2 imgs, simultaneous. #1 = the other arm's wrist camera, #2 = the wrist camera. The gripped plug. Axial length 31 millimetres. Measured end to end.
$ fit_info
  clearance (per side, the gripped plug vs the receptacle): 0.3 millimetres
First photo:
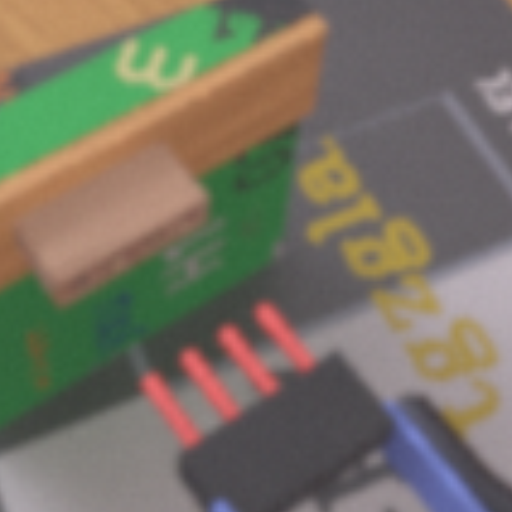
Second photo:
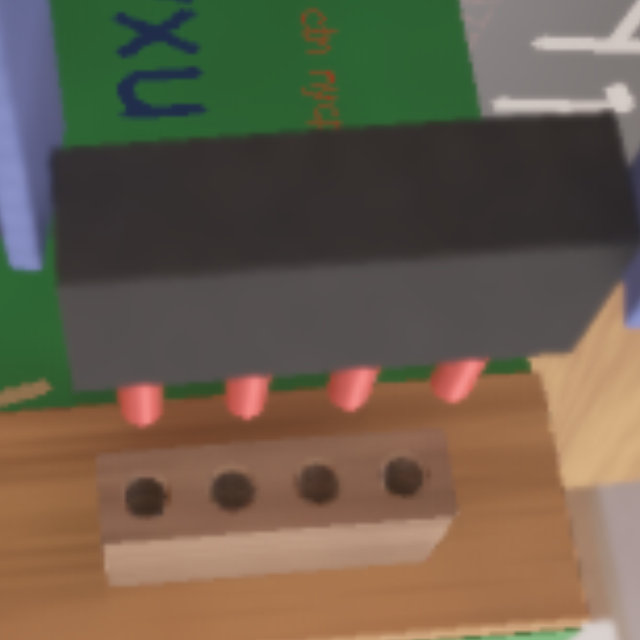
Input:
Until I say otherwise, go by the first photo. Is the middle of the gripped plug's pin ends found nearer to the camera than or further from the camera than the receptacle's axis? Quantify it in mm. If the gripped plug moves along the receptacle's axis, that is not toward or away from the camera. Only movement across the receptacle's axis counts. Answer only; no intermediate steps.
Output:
0 mm
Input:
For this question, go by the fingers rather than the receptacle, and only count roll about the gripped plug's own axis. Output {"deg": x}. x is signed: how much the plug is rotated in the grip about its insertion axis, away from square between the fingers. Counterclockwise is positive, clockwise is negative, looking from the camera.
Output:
{"deg": 11}
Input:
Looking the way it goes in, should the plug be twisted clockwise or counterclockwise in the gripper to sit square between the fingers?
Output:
It should be twisted clockwise in the gripper.
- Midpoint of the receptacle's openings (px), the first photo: (135, 251)
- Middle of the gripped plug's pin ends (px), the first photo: (206, 344)
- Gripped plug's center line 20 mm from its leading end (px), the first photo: (276, 435)
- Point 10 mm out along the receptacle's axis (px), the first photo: (165, 292)
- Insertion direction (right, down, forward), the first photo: [-0.56, -0.65, 0.52]
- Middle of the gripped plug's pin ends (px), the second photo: (296, 394)
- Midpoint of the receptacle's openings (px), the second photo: (275, 485)
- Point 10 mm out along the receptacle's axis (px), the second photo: (284, 448)
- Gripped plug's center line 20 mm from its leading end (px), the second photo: (324, 277)
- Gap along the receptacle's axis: 23 mm
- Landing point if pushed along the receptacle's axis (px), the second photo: (274, 486)
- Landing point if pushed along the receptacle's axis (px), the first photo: (135, 251)
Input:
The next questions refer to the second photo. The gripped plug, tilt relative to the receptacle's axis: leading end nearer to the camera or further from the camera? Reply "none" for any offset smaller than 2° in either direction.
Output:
none
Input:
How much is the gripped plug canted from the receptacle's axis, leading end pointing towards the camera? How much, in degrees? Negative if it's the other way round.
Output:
0
